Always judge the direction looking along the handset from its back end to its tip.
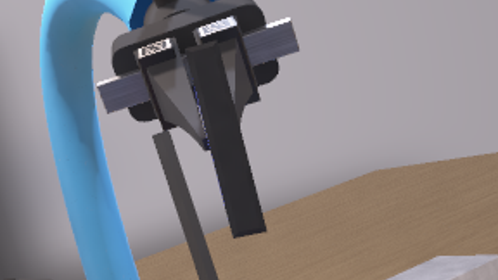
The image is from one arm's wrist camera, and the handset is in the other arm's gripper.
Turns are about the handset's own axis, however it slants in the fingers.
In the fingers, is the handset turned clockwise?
No
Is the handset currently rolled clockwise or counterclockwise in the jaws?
Counterclockwise
